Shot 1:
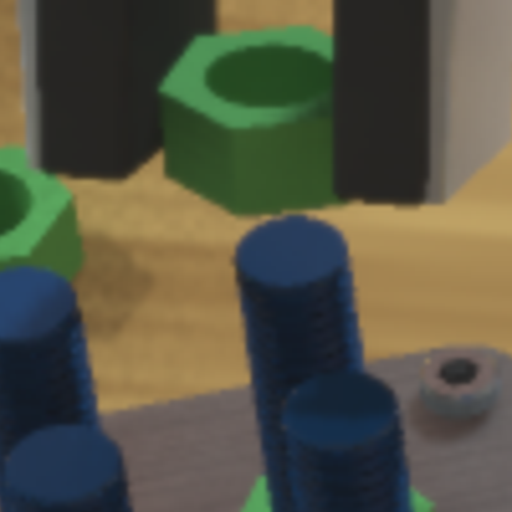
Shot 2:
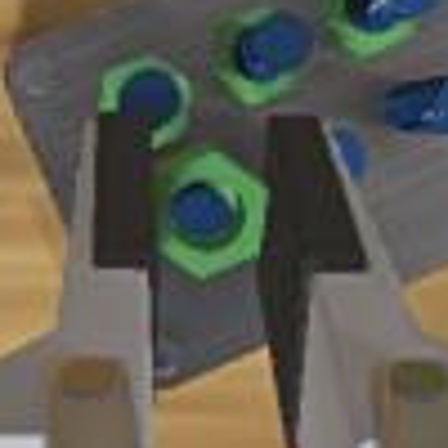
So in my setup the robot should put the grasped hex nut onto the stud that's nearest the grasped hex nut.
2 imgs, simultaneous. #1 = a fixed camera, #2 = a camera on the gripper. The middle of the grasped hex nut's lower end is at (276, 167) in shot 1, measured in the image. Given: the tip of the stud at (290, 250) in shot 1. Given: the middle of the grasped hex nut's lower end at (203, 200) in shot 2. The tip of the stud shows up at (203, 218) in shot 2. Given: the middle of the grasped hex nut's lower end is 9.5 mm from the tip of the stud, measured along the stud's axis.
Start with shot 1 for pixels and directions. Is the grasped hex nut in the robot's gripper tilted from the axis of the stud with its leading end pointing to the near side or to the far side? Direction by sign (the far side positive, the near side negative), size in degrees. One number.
-10

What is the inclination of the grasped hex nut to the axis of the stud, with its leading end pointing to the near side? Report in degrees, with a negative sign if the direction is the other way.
10

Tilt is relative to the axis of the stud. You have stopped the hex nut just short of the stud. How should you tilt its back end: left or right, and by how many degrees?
Left, 4°

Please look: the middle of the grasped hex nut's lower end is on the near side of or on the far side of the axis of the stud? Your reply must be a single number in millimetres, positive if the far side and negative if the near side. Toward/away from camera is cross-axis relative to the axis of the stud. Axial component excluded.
-2.8

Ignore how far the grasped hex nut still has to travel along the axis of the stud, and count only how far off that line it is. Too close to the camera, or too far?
Too close.
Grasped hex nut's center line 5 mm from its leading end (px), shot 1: (271, 100)
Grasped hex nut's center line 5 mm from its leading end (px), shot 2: (206, 211)
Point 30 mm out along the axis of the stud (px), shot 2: (225, 238)
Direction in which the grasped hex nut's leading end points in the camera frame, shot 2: [-0.01, -0.12, 0.99]
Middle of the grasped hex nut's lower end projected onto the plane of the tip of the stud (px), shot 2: (197, 197)
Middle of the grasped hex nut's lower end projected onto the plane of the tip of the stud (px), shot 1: (291, 277)

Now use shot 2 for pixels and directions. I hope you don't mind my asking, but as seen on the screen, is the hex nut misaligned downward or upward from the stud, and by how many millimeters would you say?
Upward, 2.7 mm

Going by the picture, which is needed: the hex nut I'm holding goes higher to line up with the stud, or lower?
lower
